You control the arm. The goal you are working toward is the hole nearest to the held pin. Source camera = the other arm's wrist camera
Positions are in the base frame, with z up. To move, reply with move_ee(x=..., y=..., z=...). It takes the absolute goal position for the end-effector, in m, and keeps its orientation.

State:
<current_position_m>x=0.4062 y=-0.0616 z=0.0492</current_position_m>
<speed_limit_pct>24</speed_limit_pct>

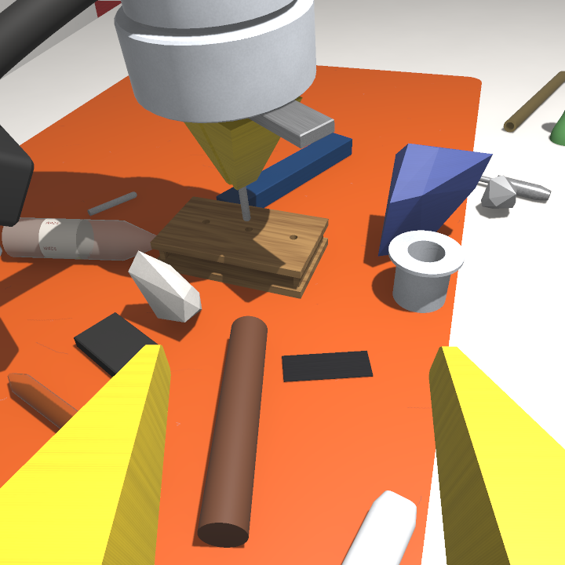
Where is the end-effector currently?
x=0.4062 y=-0.0616 z=0.0492
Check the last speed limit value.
24%
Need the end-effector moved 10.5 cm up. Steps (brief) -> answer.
Now at x=0.4062 y=-0.0616 z=0.0492
Move by x=0.0000 y=0.0000 z=0.1050
x: 0.4062 + 0.0000 = 0.4062
y: -0.0616 + 0.0000 = -0.0616
z: 0.0492 + 0.1050 = 0.1542
=> move_ee(x=0.4062, y=-0.0616, z=0.1542)
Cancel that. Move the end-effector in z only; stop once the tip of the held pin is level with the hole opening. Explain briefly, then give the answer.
Now at x=0.4062 y=-0.0616 z=0.0492
Move by x=0.0000 y=0.0000 z=-0.0061
x: 0.4062 + 0.0000 = 0.4062
y: -0.0616 + 0.0000 = -0.0616
z: 0.0492 - 0.0061 = 0.0431
=> move_ee(x=0.4062, y=-0.0616, z=0.0431)
